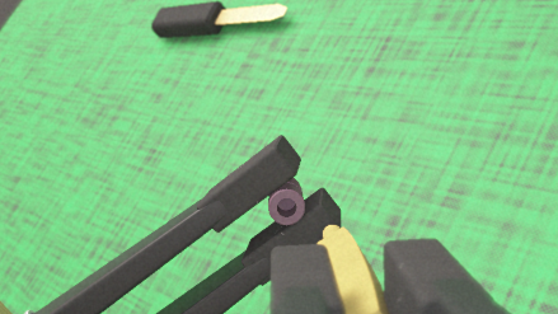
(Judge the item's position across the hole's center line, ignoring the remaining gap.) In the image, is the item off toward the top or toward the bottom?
Bottom
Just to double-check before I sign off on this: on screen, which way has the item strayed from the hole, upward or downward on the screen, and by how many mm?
Downward, 4 mm
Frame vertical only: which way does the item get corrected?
Toward the top
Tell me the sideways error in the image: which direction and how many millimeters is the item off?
Right, 11 mm
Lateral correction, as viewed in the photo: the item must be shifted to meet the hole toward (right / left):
Left
